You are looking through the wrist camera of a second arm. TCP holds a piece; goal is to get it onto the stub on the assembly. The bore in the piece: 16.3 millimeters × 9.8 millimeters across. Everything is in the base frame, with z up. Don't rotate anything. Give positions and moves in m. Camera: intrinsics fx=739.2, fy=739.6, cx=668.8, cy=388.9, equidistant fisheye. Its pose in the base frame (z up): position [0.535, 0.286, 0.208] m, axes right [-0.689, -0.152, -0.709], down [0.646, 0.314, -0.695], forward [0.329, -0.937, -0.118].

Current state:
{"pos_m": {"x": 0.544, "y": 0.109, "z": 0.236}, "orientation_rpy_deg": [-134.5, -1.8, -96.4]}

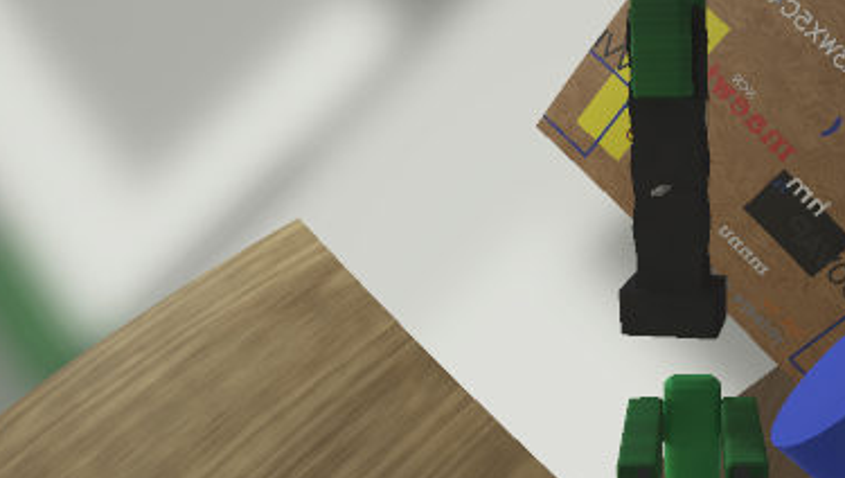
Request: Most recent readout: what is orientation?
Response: [-134.5, -1.8, -96.4]

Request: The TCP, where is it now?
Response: {"x": 0.544, "y": 0.109, "z": 0.236}

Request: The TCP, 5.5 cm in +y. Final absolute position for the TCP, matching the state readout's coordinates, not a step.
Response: {"x": 0.544, "y": 0.164, "z": 0.236}
